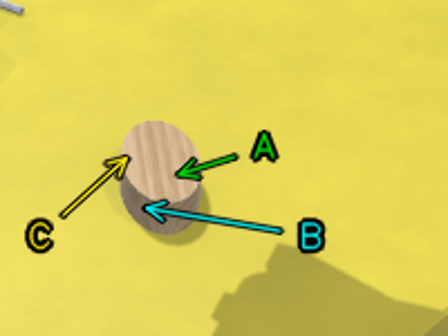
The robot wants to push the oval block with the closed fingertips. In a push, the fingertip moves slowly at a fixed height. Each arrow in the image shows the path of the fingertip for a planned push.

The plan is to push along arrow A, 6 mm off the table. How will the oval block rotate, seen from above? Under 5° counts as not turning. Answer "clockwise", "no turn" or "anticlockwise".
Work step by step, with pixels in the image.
The push goes from [234, 156] to [179, 174].
In the image, it goes mostly left.
The center of mass is at [160, 176].
The push's line passes through the center of mass.
Pushing left, through the center of mass, slides it with almost no turn.
Answer: no turn
